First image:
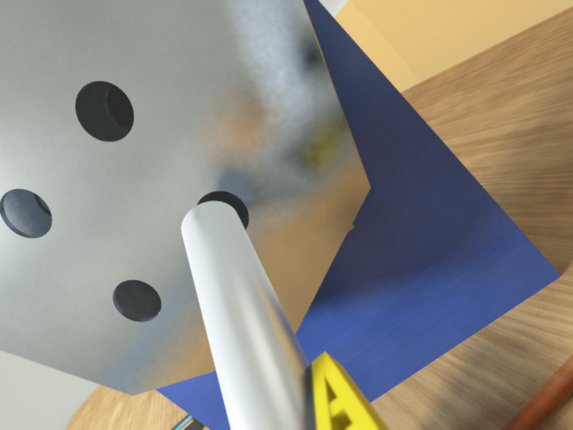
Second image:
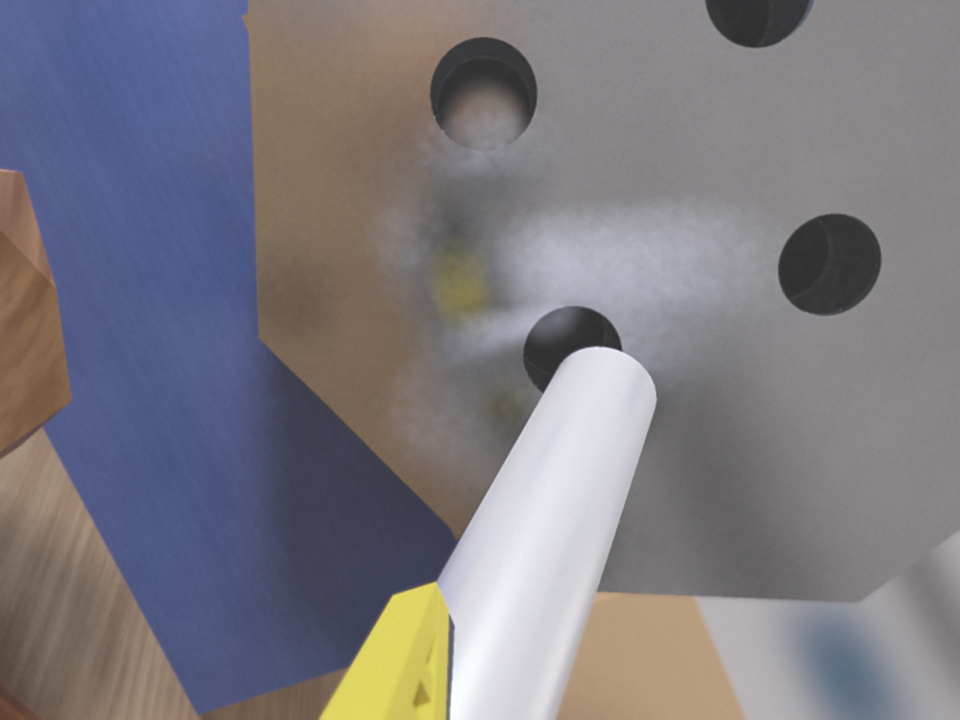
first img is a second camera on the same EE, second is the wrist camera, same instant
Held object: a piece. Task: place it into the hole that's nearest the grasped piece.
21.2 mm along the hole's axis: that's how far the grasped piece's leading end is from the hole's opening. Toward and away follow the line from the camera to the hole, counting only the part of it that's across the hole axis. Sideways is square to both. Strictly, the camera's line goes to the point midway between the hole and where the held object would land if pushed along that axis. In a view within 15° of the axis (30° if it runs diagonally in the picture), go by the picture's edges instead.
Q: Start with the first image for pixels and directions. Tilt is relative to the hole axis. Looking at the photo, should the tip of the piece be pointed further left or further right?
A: It should be pointed further right.
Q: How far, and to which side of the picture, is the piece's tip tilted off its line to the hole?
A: 27° to the left
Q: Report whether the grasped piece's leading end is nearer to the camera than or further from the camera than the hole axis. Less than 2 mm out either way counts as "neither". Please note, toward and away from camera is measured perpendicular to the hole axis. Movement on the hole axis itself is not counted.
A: nearer
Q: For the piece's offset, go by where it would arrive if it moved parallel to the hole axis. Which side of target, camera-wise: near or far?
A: Near.
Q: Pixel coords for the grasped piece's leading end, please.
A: (211, 226)
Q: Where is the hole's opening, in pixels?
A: (221, 217)
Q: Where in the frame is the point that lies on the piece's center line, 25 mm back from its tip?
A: (226, 269)
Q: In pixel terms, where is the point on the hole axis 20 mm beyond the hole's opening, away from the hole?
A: (210, 236)
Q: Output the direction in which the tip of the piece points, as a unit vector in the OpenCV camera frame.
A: [-0.35, -0.53, 0.78]
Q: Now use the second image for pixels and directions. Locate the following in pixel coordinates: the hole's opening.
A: (572, 354)
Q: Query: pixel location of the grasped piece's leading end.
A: (603, 392)
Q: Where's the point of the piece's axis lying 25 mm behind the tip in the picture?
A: (571, 465)
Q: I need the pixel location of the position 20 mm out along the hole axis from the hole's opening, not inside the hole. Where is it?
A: (584, 377)
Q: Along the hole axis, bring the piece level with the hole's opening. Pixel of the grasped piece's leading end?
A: (589, 366)
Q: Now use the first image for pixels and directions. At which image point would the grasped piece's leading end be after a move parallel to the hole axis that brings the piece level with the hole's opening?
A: (223, 206)
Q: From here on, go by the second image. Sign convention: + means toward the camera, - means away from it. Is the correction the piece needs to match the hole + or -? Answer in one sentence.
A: The correction is +.
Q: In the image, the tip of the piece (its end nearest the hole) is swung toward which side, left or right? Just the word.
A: right
